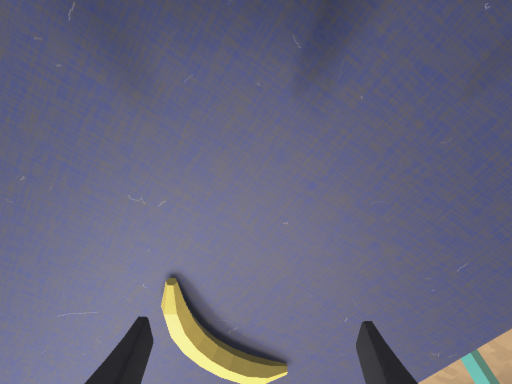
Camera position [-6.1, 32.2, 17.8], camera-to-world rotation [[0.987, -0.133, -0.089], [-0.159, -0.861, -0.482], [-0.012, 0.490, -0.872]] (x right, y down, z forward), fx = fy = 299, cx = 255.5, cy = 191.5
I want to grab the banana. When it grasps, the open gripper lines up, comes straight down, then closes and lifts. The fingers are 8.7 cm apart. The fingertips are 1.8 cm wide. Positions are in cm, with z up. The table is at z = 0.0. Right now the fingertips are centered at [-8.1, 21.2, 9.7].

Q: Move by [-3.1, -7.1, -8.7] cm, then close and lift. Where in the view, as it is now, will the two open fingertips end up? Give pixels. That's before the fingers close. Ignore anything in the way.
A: [177, 291] and [286, 293]

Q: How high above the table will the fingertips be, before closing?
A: 1.0 cm

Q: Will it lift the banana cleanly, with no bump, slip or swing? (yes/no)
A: no

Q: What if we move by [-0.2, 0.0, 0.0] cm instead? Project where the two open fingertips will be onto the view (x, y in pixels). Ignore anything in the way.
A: [145, 329] and [352, 333]
